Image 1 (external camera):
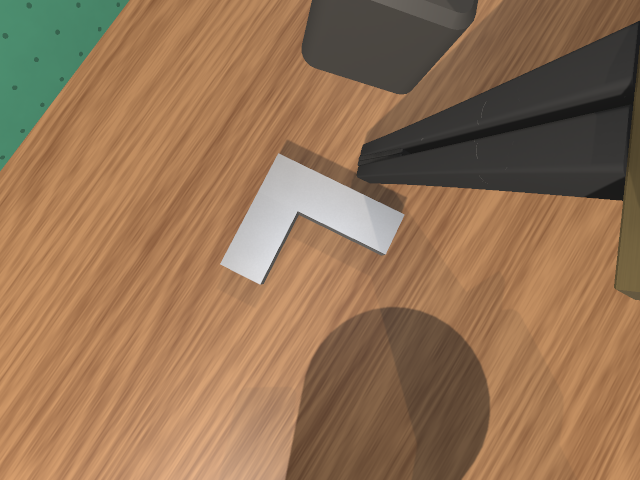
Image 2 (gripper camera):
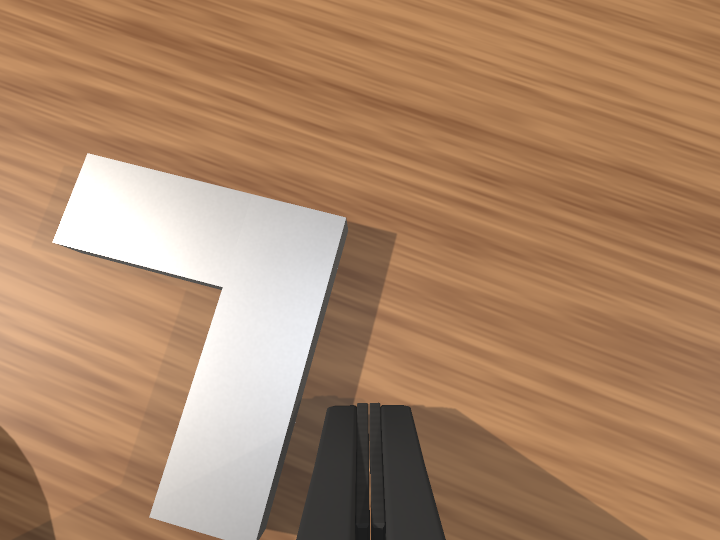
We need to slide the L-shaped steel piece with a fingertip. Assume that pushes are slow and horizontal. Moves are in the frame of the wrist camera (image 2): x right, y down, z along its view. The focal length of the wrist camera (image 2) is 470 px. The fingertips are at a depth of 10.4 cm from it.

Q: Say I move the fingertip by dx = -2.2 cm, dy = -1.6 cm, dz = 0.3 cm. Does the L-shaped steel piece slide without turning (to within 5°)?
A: Yes.
